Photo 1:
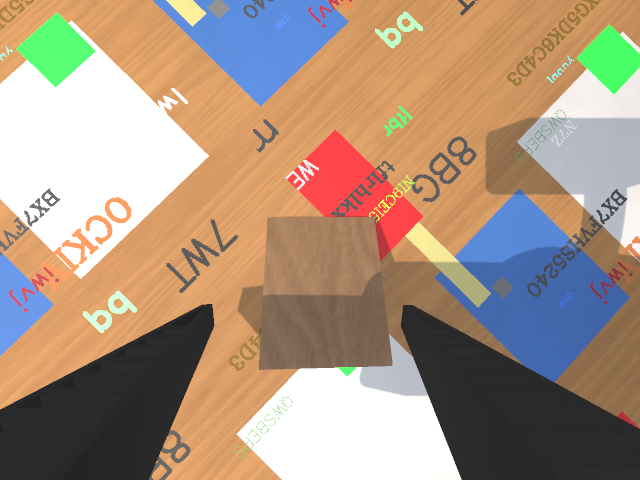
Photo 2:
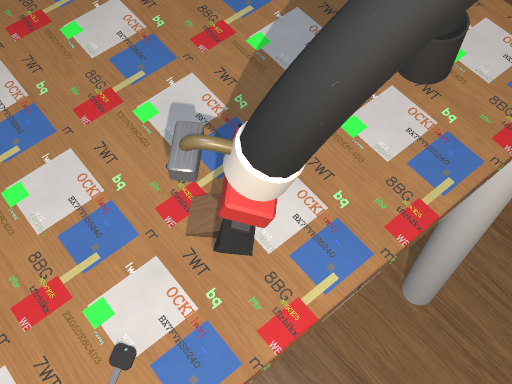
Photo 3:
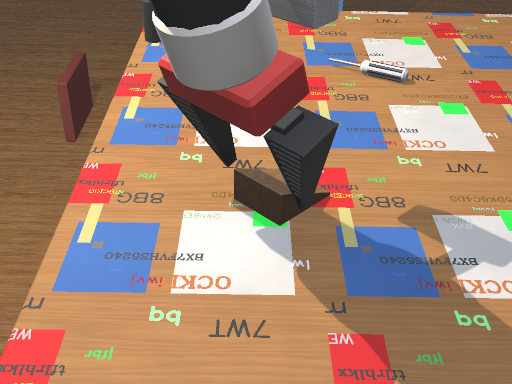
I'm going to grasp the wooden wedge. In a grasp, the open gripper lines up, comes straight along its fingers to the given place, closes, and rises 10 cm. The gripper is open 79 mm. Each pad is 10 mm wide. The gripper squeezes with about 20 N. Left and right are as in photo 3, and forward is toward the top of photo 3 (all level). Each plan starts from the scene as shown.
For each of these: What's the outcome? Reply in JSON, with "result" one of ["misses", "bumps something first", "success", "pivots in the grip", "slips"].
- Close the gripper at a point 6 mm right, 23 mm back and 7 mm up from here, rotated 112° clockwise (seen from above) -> {"result": "slips"}
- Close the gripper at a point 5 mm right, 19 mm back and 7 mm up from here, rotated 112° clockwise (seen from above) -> {"result": "slips"}
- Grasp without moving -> {"result": "success"}
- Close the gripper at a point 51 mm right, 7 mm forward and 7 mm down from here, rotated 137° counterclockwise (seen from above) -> {"result": "misses"}
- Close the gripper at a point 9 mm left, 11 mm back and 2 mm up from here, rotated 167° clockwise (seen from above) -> {"result": "success"}
